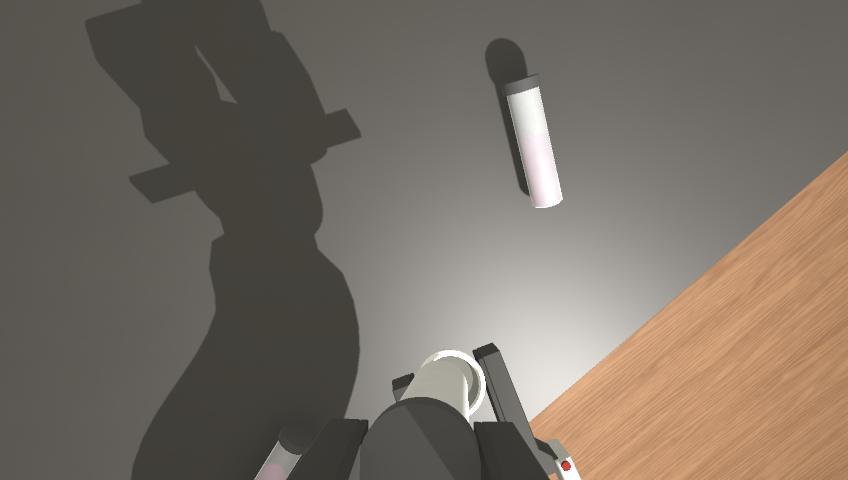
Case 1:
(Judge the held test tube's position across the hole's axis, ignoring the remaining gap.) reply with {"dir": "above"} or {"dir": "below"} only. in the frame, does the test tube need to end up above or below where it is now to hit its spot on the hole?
{"dir": "above"}
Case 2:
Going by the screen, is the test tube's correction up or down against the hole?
The correction is up on the screen.
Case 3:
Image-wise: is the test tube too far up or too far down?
Too far down
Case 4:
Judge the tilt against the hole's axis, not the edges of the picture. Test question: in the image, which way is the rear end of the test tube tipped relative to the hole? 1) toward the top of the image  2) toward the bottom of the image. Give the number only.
2
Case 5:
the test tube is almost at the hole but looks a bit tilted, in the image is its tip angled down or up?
its tip is angled up.
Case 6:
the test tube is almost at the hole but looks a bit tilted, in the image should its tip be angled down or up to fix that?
its tip should be angled down.
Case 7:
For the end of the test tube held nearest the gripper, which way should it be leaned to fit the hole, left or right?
right
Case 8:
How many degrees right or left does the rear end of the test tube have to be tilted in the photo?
3° right.
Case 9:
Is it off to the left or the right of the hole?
left
